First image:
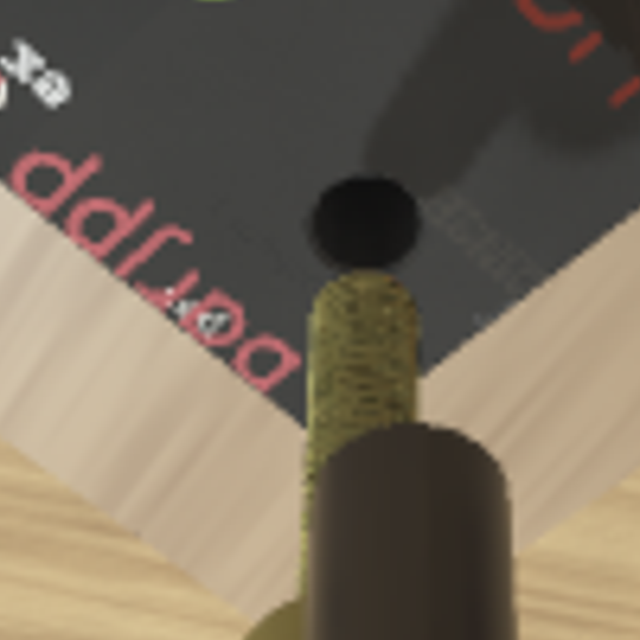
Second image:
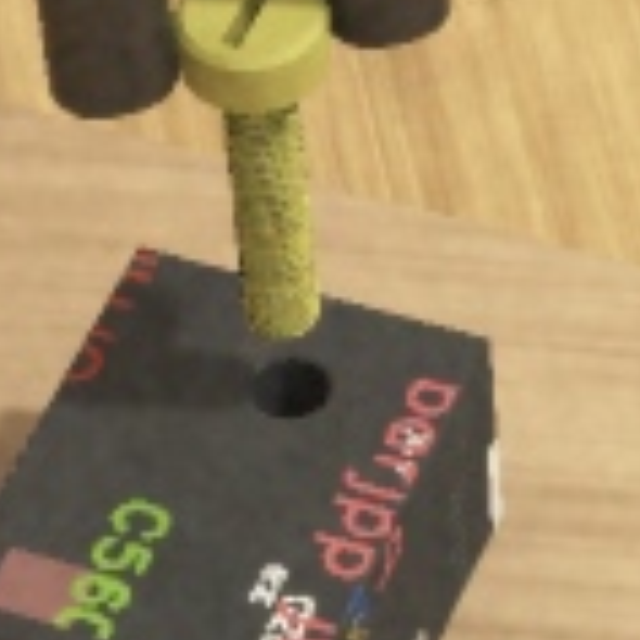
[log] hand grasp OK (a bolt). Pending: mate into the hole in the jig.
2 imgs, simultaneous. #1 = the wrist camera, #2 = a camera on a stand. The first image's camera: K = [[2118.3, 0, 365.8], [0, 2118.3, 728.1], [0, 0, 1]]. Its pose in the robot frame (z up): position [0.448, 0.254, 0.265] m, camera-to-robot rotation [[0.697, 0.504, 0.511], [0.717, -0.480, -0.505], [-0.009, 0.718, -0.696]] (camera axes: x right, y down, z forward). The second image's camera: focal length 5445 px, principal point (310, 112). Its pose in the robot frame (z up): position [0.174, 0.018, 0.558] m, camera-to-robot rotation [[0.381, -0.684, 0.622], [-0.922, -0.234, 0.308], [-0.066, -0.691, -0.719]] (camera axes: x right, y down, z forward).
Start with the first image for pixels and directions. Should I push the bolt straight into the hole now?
Yes. It's lined up and straight, so slide it straight in.
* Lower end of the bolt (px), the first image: (365, 315)
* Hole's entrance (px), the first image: (366, 227)
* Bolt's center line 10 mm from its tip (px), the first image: (363, 398)
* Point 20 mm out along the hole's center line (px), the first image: (364, 385)
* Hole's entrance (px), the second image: (289, 385)
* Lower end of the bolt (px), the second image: (282, 312)
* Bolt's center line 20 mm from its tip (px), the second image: (268, 182)
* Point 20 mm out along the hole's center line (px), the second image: (276, 258)
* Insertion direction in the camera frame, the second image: [0.07, 0.69, 0.72]
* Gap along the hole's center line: 11.5 mm
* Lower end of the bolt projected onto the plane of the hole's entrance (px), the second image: (289, 385)
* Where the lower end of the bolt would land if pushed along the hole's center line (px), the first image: (366, 227)
